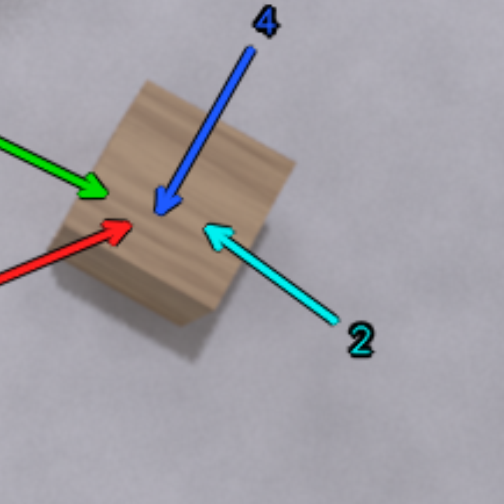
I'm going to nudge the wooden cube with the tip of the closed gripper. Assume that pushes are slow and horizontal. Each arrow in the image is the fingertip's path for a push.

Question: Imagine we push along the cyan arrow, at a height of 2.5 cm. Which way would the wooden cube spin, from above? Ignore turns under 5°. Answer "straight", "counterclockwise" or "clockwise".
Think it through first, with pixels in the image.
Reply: The push goes from [334, 320] to [209, 228].
In the image, it goes mostly left.
The center of mass is at [164, 209]. Projected to the push's height, it's at [172, 201].
The push's line passes through the center of mass.
Pushing left, through the center of mass, slides it with almost no turn.
Answer: straight
